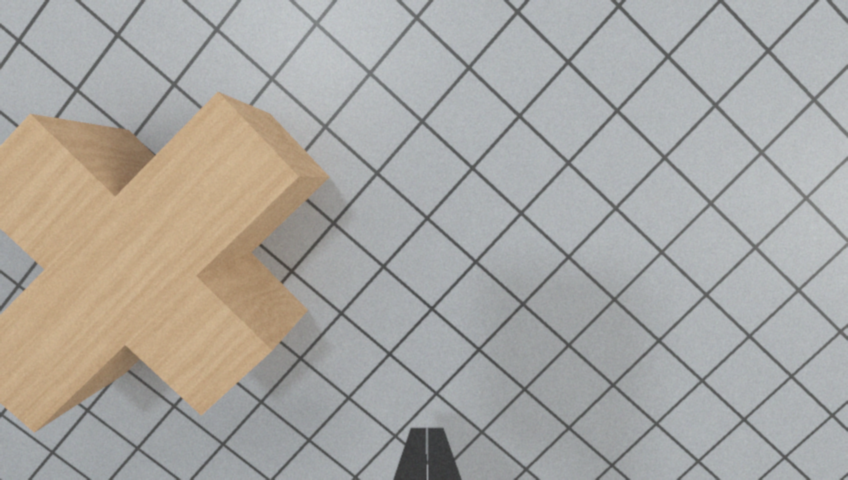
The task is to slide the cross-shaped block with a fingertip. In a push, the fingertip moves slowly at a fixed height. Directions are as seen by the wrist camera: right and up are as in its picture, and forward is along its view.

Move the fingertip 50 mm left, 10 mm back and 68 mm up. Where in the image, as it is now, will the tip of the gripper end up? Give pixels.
(159, 115)

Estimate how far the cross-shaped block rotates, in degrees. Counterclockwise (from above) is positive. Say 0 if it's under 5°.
43
